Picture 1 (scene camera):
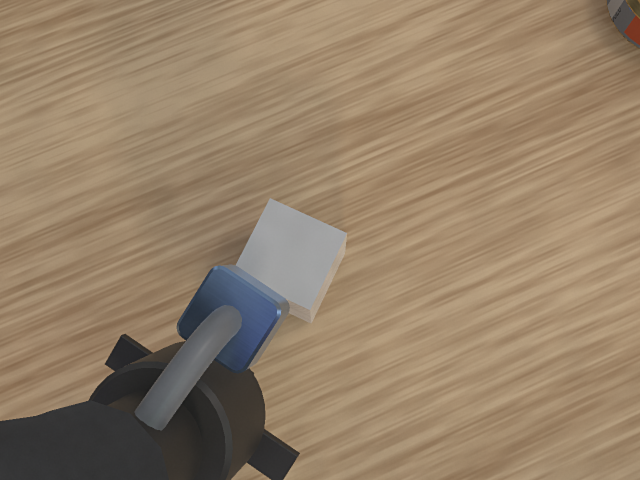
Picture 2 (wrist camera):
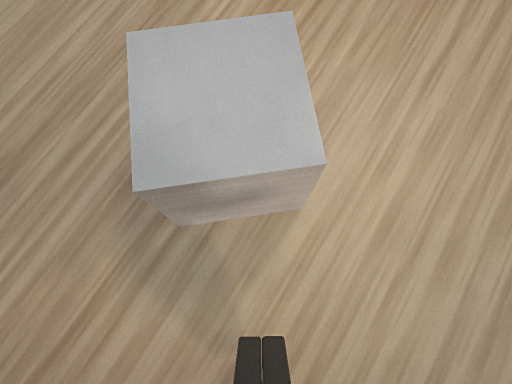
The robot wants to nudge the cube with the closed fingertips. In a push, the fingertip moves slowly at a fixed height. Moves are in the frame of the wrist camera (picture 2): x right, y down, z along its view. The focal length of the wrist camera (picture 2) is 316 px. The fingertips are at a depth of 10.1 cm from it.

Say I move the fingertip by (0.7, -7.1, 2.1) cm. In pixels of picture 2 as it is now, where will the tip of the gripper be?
(279, 156)

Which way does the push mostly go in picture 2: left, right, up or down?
up

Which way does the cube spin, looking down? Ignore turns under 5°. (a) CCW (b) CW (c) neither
a
